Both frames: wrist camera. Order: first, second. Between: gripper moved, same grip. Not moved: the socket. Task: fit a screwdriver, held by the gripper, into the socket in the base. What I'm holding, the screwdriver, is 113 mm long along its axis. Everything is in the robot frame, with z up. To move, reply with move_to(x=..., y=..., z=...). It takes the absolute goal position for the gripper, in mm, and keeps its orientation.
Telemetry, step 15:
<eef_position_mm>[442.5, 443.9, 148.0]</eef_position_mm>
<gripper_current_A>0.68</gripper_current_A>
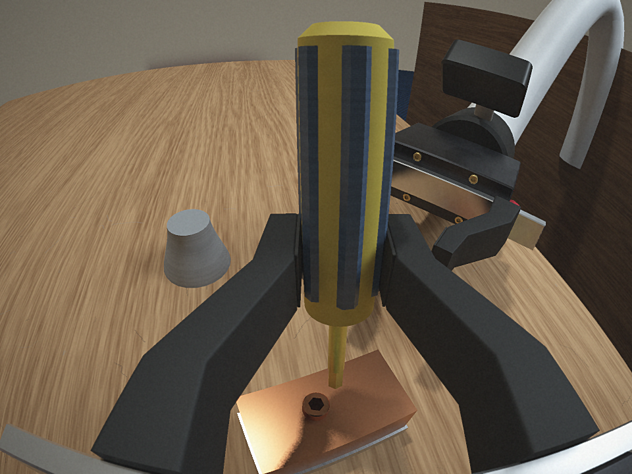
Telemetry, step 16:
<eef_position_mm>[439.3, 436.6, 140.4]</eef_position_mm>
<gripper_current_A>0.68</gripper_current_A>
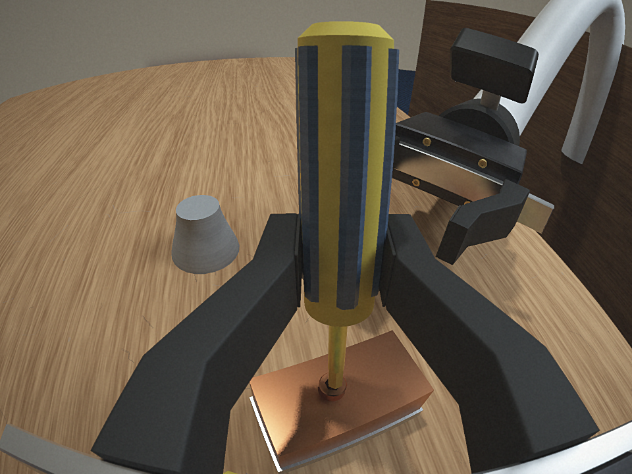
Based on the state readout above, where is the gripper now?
[439.3, 436.6, 140.4]
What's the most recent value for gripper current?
0.68 A
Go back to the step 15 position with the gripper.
move_to(x=442.5, y=443.9, z=148.0)
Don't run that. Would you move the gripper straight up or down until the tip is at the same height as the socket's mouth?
move_to(x=439.3, y=436.6, z=137.8)
